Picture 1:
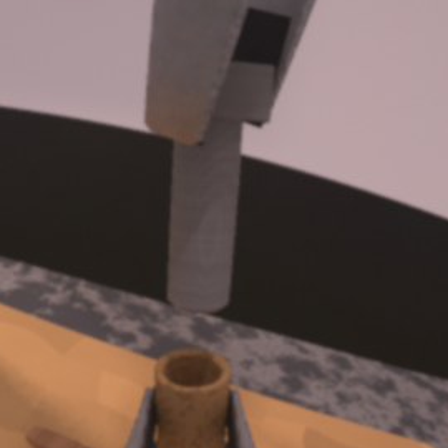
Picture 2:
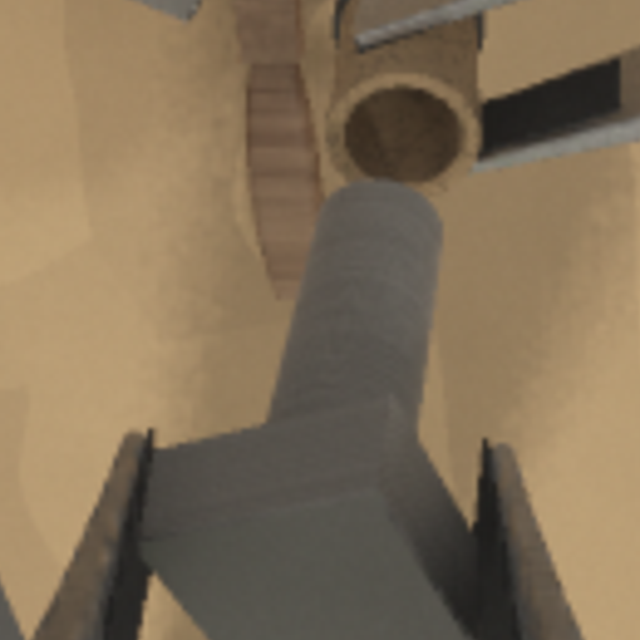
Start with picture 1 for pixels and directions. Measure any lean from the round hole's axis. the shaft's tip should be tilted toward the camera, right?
no
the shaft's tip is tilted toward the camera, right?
yes
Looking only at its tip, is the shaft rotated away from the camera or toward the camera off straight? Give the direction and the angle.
Toward the camera, 4°
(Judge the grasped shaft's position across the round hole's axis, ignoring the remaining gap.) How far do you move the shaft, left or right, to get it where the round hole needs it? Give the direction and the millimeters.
1.3 mm left
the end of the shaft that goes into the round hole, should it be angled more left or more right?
right
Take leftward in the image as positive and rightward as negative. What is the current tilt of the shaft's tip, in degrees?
2°
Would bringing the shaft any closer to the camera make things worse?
No
